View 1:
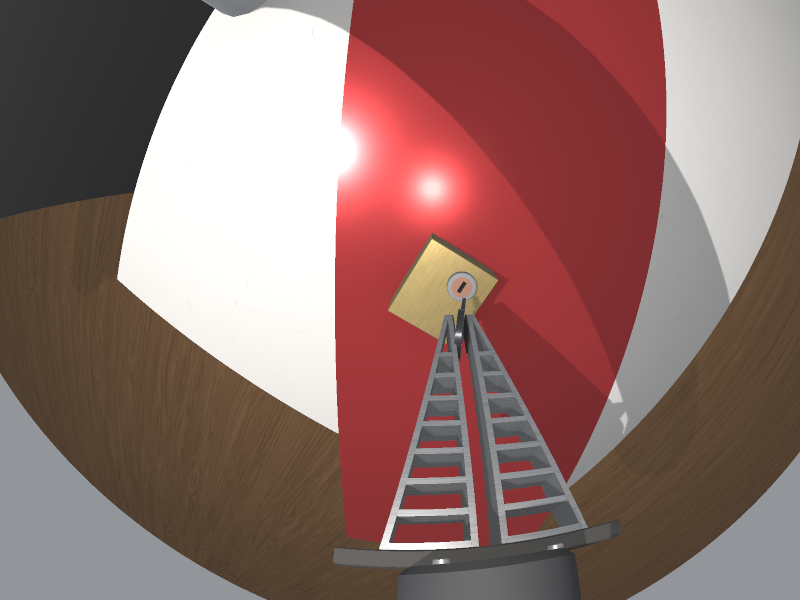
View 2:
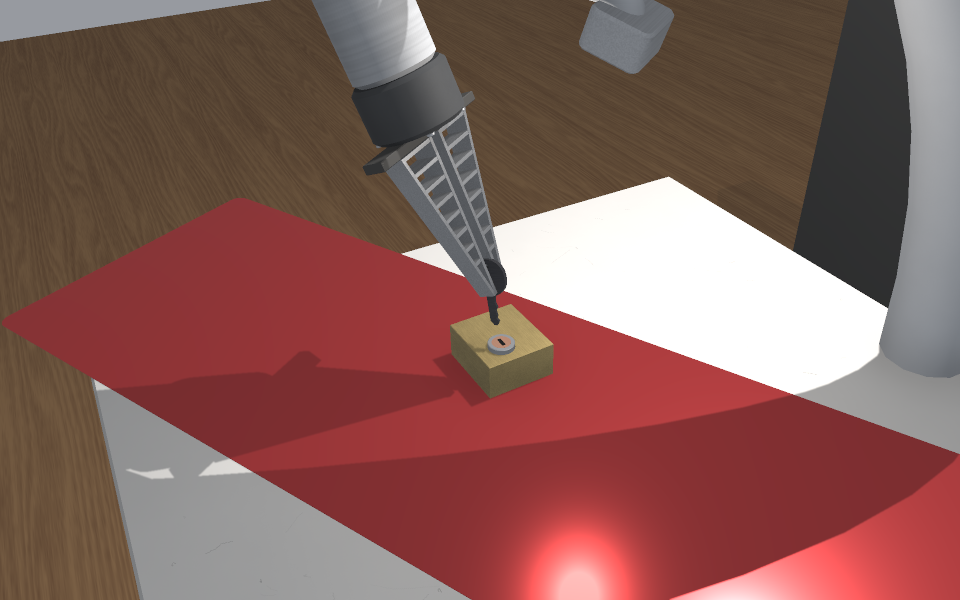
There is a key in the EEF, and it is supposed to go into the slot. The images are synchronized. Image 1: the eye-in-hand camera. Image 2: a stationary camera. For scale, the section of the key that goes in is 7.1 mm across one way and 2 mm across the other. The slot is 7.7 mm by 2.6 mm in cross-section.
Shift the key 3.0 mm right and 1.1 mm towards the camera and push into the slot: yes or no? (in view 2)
No. Tilt the key's rear end 7.8 degrees right and 13.9 degrees towards the camera, pivoting on its tip. Turn it 31.2 degrees clockwise, as seen from its rear end. Then make that move, and guide it straight in.
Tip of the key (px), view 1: [464, 299]
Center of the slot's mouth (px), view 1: [461, 287]
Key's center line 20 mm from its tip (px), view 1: [461, 319]
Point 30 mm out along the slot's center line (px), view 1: [466, 303]
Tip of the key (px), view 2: [496, 324]
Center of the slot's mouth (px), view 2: [501, 342]
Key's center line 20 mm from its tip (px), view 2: [492, 296]
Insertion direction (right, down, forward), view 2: [0.03, 0.82, 0.57]
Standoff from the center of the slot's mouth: 13.8 mm
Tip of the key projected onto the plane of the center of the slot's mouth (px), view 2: [496, 341]
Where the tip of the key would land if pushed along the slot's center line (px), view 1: [462, 292]
